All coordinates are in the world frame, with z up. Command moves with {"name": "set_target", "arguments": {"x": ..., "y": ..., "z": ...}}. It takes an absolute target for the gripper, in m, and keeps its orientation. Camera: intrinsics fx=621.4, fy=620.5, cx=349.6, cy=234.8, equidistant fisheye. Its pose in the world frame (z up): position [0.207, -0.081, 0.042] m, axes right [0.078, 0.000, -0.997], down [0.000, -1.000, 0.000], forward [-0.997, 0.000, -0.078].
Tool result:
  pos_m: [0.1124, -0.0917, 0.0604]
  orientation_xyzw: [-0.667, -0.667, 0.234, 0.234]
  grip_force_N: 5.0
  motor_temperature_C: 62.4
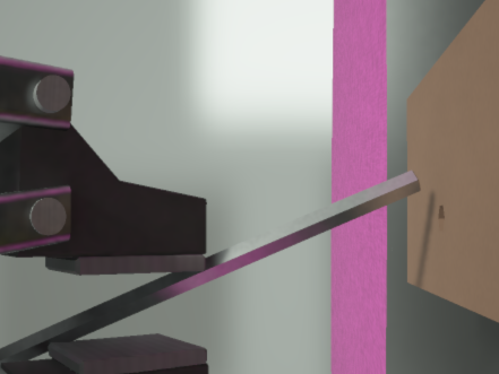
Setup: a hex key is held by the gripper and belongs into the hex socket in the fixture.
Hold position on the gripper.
{"name": "set_target", "arguments": {"x": 0.1124, "y": -0.0917, "z": 0.0604}}
